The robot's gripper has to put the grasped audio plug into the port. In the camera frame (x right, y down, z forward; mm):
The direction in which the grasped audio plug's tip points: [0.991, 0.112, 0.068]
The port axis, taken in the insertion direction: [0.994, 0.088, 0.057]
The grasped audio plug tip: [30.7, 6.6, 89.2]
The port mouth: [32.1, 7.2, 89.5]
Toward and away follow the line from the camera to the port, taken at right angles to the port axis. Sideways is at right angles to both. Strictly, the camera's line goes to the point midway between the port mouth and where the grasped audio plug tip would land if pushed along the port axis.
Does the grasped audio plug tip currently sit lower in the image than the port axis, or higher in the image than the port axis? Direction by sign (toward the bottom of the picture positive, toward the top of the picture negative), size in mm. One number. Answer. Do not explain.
0
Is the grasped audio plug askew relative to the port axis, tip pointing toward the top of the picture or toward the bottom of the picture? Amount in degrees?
1° down
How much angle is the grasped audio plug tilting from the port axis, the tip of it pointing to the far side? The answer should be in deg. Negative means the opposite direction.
1
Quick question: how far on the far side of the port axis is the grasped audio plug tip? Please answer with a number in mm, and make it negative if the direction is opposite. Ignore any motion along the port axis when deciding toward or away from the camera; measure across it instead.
0
